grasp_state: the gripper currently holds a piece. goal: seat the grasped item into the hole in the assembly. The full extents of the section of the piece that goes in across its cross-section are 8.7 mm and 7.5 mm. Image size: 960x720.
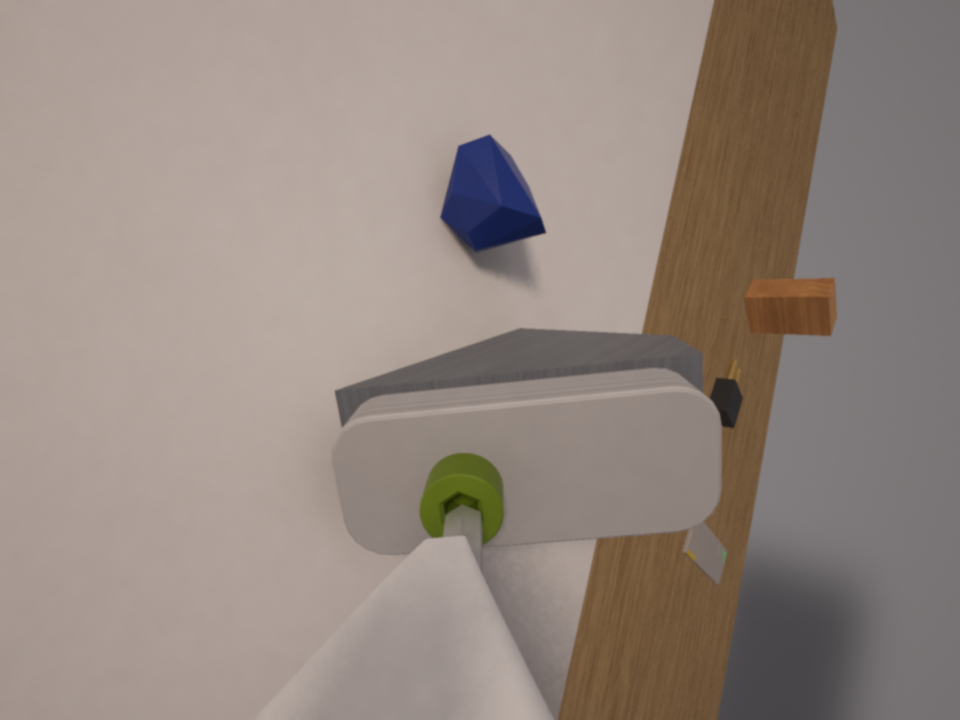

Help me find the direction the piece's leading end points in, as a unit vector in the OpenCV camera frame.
[0.00, -0.25, 0.97]

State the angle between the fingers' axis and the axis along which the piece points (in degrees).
0°

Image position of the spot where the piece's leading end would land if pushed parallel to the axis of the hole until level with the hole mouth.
[465, 514]

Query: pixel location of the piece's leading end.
[464, 521]

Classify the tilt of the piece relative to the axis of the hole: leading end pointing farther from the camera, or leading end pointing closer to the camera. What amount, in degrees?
0°

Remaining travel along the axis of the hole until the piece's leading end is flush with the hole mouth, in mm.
2.7 mm

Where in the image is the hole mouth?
[461, 513]

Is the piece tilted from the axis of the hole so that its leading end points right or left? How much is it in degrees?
left, 2°

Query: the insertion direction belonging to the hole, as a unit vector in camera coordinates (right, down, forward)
[0.03, -0.26, 0.97]

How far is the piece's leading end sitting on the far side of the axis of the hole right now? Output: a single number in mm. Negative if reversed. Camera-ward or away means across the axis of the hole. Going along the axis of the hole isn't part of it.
0.1
